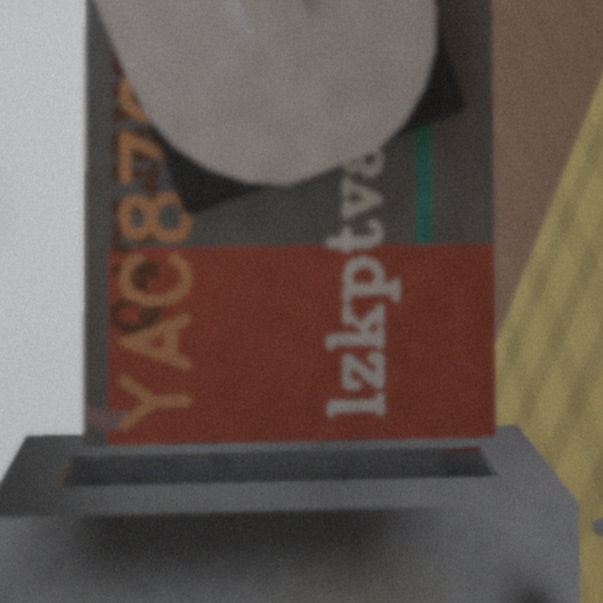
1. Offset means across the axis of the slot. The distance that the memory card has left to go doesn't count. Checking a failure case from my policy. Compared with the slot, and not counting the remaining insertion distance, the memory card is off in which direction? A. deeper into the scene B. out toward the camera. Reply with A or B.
B
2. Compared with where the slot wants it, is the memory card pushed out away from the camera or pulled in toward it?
Pulled in
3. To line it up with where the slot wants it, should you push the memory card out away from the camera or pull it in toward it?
Push out
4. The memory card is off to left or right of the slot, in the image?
Right
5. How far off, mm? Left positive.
-0.7 mm
